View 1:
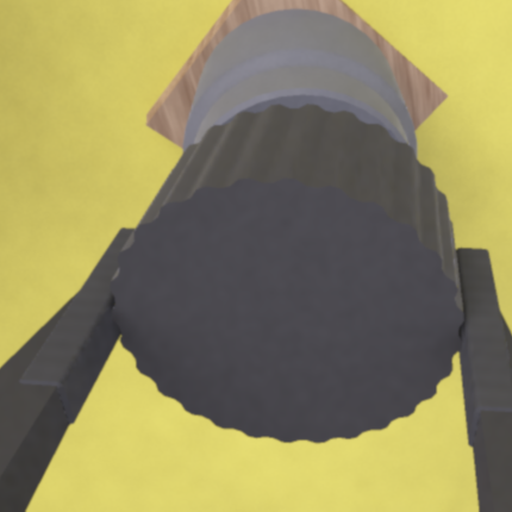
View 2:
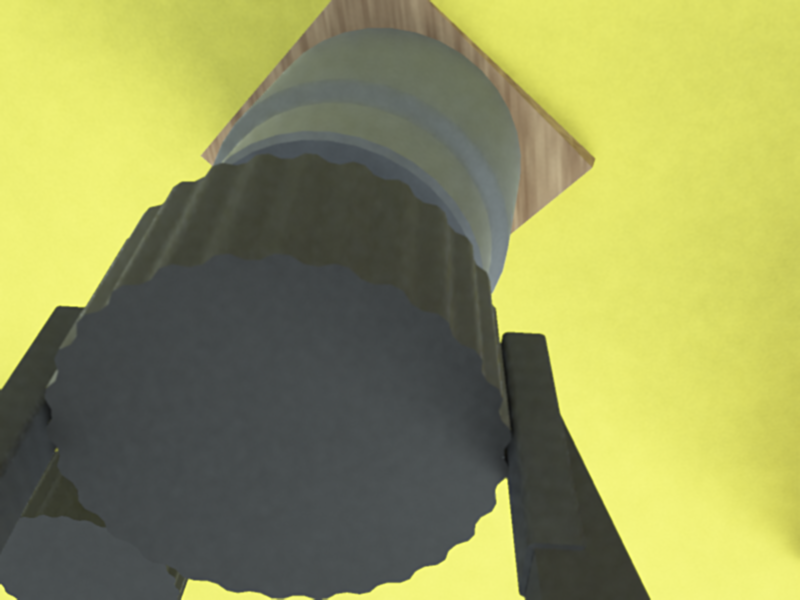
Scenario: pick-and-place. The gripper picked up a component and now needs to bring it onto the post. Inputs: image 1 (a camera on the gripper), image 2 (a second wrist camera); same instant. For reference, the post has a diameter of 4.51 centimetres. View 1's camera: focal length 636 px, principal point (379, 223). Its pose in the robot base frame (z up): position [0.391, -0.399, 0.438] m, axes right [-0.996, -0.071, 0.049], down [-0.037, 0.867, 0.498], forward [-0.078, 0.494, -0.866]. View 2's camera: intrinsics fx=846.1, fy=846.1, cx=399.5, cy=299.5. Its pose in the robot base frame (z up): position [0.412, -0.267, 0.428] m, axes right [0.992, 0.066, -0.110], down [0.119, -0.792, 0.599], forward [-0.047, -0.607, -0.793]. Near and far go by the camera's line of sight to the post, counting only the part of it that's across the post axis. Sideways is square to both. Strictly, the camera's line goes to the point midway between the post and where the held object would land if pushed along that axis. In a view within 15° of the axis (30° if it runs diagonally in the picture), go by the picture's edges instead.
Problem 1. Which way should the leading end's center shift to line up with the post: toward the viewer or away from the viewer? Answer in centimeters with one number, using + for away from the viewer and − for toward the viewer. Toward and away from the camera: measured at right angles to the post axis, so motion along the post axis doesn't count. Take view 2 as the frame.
0.0
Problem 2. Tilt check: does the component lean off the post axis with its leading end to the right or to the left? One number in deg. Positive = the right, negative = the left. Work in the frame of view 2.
-8.3
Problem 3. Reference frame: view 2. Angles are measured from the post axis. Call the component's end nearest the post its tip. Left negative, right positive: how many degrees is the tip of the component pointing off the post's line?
-8.3°
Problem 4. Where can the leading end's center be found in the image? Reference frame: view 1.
(307, 239)
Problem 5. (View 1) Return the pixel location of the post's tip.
(305, 200)
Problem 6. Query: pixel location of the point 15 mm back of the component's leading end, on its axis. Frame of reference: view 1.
(295, 294)
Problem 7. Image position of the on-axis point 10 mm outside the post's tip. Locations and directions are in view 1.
(306, 228)
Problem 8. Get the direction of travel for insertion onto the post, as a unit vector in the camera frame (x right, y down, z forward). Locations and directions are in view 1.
[-0.13, -0.55, 0.82]
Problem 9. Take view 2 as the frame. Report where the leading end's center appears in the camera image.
(305, 330)
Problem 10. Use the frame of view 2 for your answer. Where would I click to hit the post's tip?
(330, 278)
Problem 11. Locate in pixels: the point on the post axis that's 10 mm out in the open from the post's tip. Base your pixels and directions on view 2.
(312, 316)
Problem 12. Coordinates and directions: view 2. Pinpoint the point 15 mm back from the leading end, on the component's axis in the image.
(289, 403)
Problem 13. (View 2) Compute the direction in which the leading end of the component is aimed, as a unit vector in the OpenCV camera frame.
[0.03, -0.55, 0.83]
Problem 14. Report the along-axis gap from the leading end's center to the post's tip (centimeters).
1.3 cm
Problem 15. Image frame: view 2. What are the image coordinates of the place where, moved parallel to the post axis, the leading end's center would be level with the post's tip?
(330, 278)
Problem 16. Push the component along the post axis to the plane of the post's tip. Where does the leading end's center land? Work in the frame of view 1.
(305, 199)
